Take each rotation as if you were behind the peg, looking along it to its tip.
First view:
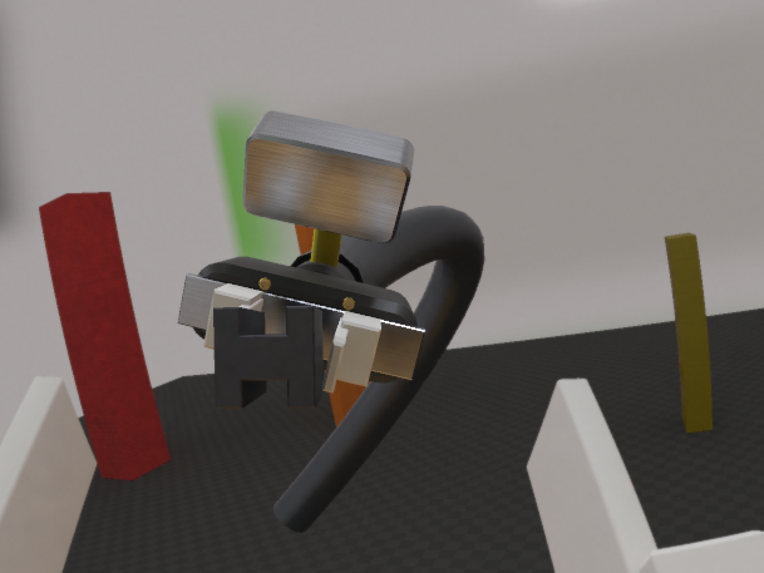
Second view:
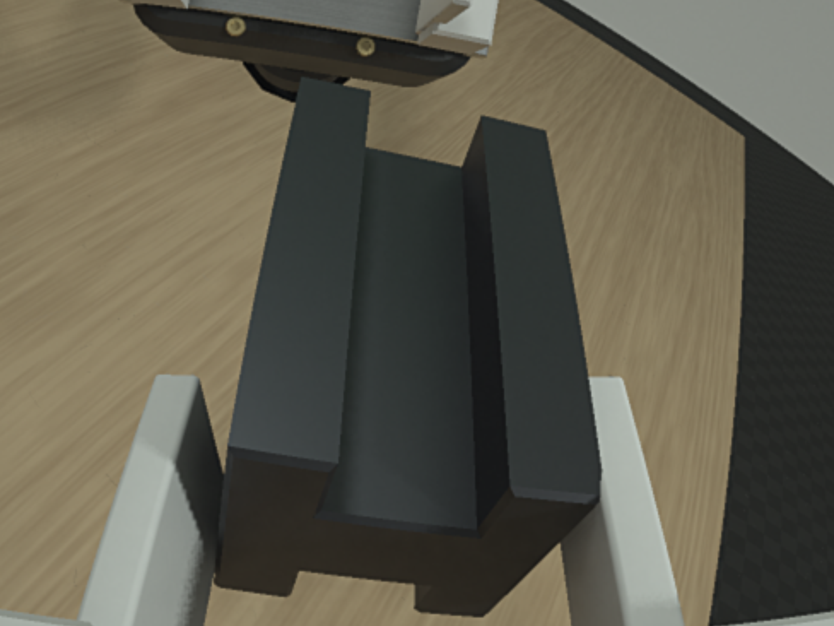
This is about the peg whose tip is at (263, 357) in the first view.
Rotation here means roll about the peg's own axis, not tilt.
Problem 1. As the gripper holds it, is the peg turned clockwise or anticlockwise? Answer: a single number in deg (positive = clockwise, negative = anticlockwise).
14
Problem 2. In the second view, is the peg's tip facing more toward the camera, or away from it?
Away
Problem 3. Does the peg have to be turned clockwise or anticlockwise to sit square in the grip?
Anticlockwise
